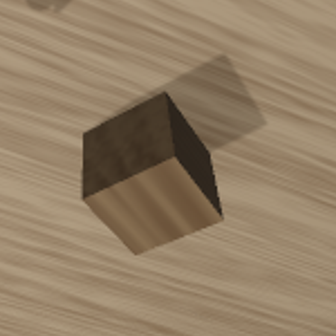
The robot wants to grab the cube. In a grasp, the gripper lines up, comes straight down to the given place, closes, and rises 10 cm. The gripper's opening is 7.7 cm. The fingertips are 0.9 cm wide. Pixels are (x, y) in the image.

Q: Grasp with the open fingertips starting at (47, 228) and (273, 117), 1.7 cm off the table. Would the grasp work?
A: Yes.
